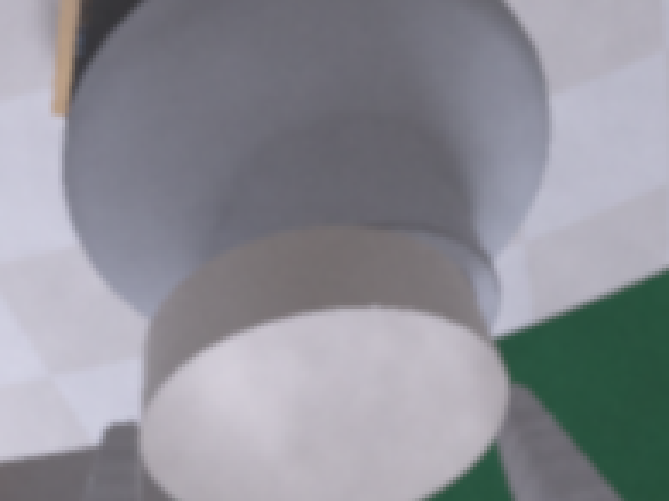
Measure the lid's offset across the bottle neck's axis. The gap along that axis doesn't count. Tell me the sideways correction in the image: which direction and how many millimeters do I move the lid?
Right, 6.4 mm
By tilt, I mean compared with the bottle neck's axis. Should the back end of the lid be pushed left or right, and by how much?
Right, 2.0°
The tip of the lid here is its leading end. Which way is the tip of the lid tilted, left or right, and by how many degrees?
Right, 2.0 degrees
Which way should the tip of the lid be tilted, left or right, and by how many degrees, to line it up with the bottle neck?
Left, 2.0 degrees
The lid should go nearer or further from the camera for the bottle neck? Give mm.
Further, 3.4 mm.
